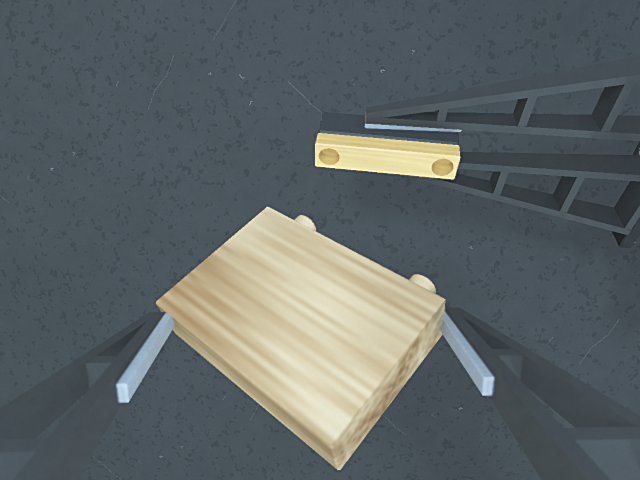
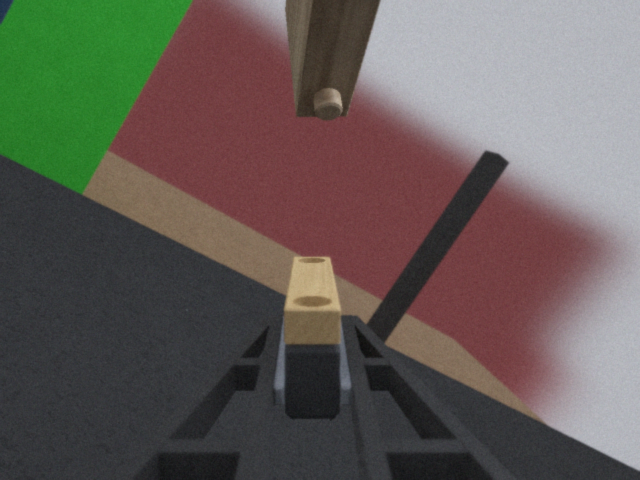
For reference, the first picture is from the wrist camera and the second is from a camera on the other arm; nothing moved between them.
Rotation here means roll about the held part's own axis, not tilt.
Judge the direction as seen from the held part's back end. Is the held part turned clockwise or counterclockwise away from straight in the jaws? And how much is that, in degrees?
Counterclockwise, 12°
